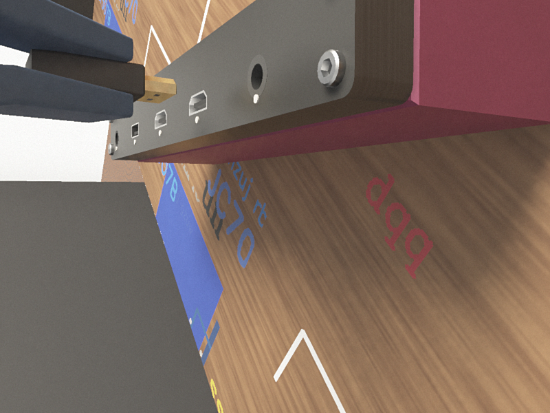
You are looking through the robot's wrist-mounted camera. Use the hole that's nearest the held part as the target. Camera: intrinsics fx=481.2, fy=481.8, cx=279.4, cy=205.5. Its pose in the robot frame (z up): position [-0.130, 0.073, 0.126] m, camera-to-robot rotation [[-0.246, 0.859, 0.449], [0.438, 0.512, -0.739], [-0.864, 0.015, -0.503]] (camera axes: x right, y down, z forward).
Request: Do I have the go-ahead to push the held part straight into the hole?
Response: Not yet. Tilt the held part's back end 2 degrees further from the camera, pivoting on its tip. Shift the held part 2 mm toward the bottom of the picture and 5 mm further from the camera. Then slide it straight in.
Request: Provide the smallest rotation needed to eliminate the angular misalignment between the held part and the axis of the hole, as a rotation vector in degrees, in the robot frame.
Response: [2, 2, 0]
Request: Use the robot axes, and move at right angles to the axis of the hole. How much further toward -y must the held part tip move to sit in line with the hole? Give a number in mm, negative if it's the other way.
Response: 4
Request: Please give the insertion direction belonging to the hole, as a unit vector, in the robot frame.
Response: [0.00, 0.00, -1.00]
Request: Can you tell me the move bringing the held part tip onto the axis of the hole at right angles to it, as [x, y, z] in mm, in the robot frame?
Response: [4.0, -4.3, 0.0]
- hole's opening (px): (197, 102)
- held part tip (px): (168, 91)
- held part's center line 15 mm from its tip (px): (113, 84)
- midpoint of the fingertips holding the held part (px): (108, 81)
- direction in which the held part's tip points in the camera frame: [0.84, 0.00, 0.54]
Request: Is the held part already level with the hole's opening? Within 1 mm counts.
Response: no
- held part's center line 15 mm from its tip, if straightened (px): (112, 85)
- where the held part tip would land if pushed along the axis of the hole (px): (204, 95)
